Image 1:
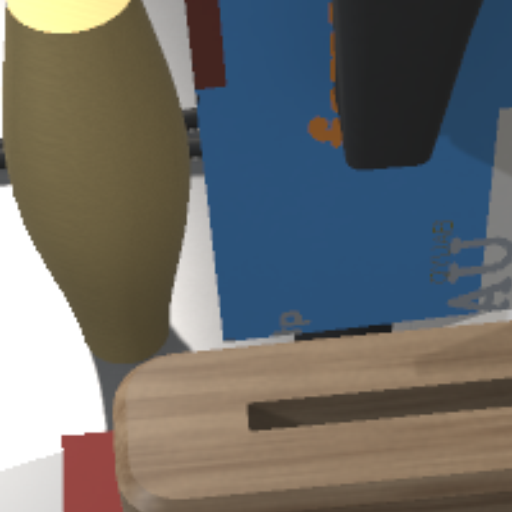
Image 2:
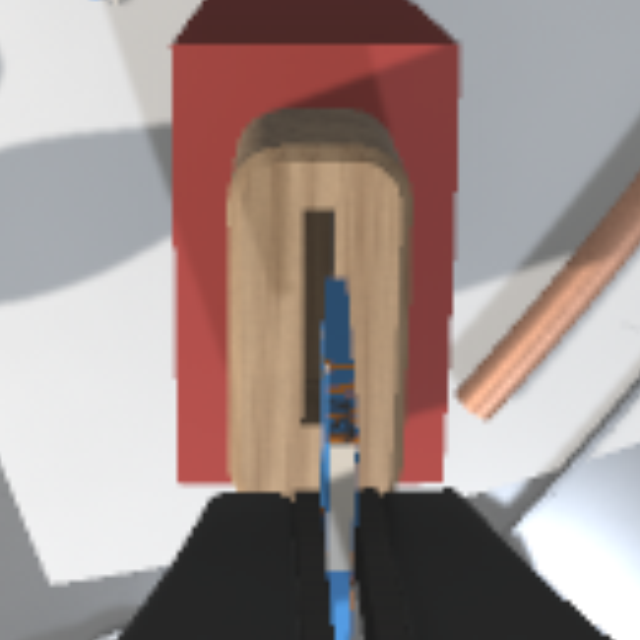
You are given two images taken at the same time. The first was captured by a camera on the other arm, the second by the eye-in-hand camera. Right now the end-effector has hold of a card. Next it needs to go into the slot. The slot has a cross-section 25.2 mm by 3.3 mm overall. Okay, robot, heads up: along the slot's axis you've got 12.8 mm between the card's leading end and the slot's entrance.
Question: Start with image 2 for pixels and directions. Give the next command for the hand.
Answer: Move the card 0.9 mm to the left and 2.4 mm toward the viewer. Then push it straight in.
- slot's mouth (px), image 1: (385, 404)
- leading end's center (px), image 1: (367, 318)
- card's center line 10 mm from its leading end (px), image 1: (368, 225)
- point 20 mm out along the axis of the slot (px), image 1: (397, 240)
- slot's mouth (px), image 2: (318, 321)
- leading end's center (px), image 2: (333, 391)
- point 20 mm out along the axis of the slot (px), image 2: (324, 401)
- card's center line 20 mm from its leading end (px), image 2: (336, 498)
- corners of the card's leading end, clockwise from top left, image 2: (324, 277), (347, 277), (341, 495), (320, 495)
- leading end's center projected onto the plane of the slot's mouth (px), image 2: (328, 341)
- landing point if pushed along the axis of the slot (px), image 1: (362, 416)
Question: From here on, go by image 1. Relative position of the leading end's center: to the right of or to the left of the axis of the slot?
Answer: left
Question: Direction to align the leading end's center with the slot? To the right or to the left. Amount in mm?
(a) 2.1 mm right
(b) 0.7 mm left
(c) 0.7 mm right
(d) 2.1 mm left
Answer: a
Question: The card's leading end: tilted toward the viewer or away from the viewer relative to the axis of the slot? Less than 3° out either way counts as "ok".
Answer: ok
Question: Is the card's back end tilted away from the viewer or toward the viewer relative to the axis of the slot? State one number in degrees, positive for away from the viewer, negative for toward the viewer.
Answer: 1.2
